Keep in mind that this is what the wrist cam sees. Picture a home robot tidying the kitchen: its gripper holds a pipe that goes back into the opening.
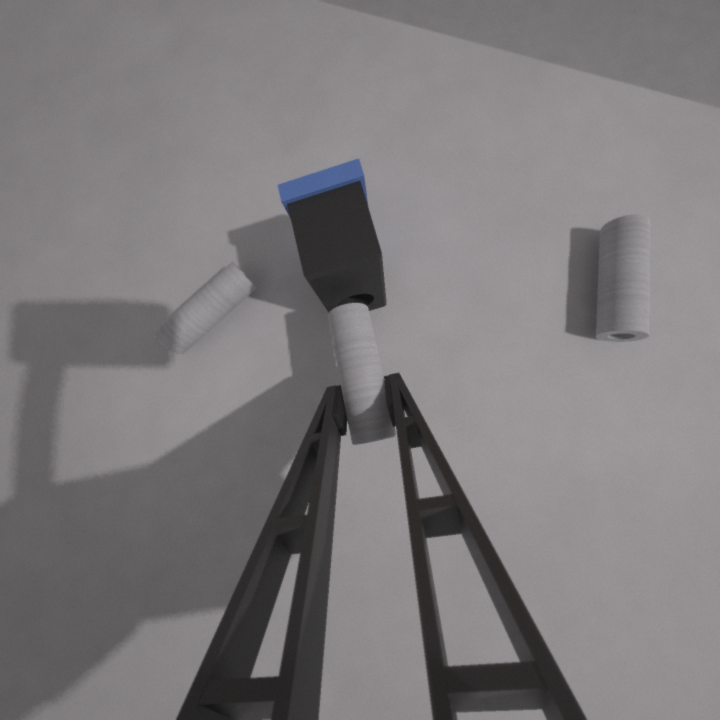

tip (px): [348, 312]
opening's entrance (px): [355, 302]
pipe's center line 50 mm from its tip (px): [372, 430]
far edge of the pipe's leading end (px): [350, 319]
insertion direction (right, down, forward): [-0.24, -0.95, 0.20]
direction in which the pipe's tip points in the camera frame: [-0.20, -0.95, 0.24]
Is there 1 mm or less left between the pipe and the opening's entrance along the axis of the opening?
no
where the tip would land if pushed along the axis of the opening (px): [343, 296]
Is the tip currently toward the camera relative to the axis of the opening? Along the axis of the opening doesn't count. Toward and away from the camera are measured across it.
yes
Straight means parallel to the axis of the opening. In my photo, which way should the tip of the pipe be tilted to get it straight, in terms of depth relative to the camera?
Toward the camera
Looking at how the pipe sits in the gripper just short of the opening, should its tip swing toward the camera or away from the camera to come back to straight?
Its tip should swing 2° toward the camera.
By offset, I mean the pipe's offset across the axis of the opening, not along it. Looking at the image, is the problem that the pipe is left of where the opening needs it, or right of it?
It's left of it.
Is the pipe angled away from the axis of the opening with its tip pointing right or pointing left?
right
